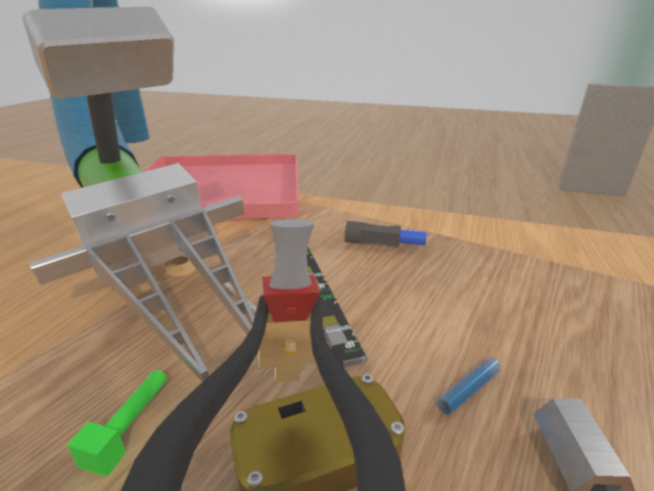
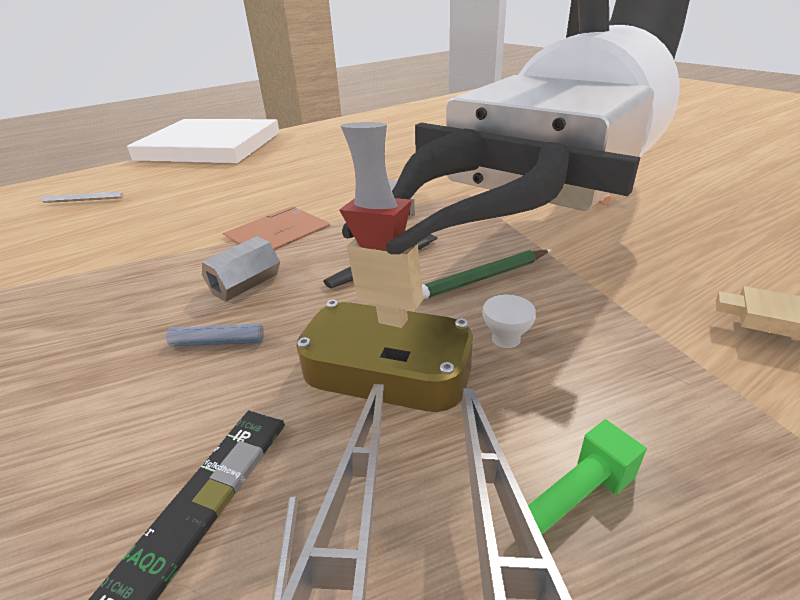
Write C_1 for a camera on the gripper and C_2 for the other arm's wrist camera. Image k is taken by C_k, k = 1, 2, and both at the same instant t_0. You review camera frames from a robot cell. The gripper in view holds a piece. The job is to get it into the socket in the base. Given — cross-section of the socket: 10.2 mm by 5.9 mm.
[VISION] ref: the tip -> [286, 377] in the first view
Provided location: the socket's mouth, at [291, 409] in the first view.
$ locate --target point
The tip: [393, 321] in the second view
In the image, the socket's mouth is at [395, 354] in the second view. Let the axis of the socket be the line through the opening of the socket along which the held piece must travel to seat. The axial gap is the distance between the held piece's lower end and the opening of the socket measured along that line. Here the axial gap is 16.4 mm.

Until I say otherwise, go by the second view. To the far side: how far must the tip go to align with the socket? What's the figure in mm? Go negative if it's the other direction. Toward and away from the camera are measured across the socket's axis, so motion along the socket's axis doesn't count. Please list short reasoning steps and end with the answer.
The second view: tip at [393, 321], socket at [395, 354]
The first view: tip at [286, 377], socket at [291, 409]
Let g be the gap along the axis, d the offset away from the second view's camera, and s the offset to the right in the second view
s ≈ 0.1 mm
In the second view it looks 11.0 mm out along the axis: 0.75 g + 0.66 d = 11.0
In the first view it looks 11.6 mm out along the axis: 0.63 g - 0.64 d - 0.43 s = 11.6
Solving: g = 16.4 mm, d = -2.0 mm
Answer: 2.0
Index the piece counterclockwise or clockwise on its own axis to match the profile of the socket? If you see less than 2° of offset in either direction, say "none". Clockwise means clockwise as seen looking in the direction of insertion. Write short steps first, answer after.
Across its tip, its midline runs from [382, 319] to [404, 324]
Matched to the socket, that would run from [381, 320] to [405, 322]
So it's rolled about 10° clockwise
Answer: Counterclockwise
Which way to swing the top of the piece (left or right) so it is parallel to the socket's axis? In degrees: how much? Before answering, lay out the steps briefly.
Tip at [393, 321]
50 mm back along its center line: [371, 179]
If it were straight, that would be at [384, 180]
The difference has a component of 12.6 px left
At about 3.55 px/mm, that's 12.6 / 3.55 = 3.5 mm
Its top leans asin(3.5 / 50) = 4° that way, so its tip points right
Answer: Right, 4°
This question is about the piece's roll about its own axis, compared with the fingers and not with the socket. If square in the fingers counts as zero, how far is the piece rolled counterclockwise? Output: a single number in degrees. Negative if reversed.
11
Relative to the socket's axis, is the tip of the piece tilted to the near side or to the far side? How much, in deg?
Near side, 1°
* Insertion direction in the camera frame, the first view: [0.00, 0.87, 0.48]
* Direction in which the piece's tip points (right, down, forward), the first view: [-0.07, 0.89, 0.46]
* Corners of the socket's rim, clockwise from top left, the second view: [384, 347], [411, 351], [406, 362], [379, 357]
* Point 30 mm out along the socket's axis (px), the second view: [390, 285]
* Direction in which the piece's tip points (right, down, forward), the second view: [0.12, 0.83, 0.55]
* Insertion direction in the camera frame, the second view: [0.04, 0.82, 0.57]
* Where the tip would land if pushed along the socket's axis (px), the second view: [395, 358]
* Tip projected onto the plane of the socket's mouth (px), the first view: [288, 406]
